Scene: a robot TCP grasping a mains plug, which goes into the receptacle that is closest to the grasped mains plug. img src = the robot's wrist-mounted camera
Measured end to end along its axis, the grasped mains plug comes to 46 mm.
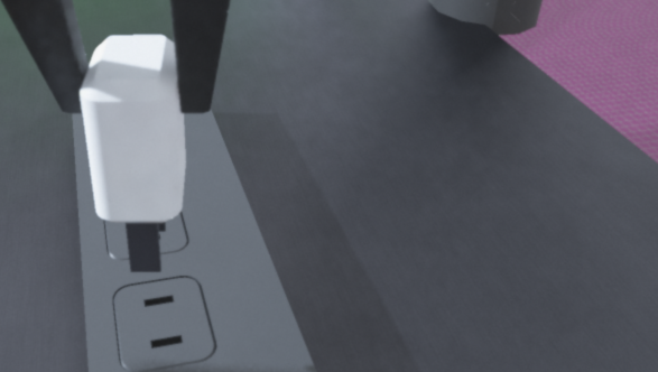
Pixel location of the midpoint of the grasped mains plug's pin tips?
(149, 250)
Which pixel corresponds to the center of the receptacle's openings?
(162, 320)
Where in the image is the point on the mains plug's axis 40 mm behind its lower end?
(134, 87)
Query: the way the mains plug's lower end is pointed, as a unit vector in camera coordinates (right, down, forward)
[0.01, 0.85, 0.52]
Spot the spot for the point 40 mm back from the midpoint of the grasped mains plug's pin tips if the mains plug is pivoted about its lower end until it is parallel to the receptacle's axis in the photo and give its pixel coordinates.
(134, 87)
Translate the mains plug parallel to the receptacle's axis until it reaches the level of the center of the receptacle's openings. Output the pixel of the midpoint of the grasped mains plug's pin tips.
(155, 322)
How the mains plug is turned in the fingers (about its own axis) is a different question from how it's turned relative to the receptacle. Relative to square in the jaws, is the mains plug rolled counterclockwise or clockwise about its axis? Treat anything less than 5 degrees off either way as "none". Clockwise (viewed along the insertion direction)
none
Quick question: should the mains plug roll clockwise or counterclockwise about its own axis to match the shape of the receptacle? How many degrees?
Counterclockwise, 12.4 degrees
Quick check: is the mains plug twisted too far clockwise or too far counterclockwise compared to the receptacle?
clockwise
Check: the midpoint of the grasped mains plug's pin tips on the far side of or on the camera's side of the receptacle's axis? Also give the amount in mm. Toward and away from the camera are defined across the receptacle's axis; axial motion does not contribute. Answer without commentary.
Camera's side, 0.4 mm
